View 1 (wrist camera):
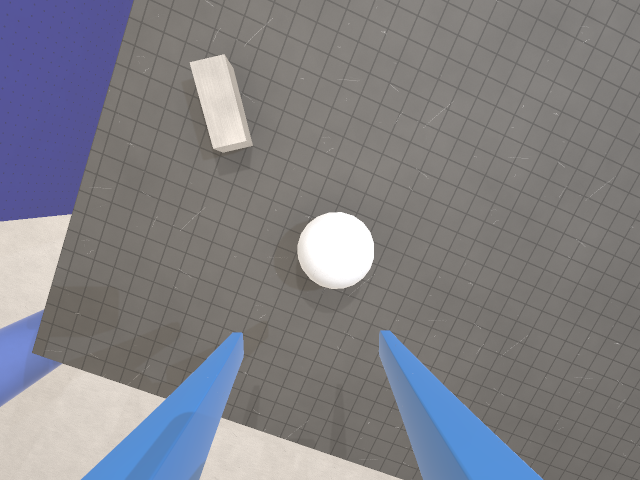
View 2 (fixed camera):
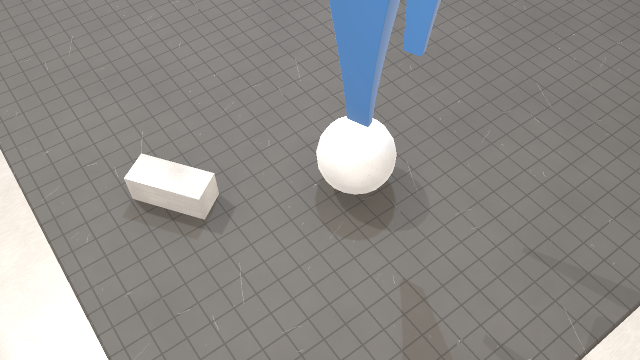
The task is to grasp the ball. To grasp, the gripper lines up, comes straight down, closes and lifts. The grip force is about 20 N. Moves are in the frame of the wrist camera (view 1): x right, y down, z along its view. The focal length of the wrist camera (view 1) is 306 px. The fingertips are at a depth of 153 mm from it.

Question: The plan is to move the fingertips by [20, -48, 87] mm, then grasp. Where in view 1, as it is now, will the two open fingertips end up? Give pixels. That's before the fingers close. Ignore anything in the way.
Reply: [296, 244] and [382, 243]

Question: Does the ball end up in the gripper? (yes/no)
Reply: yes
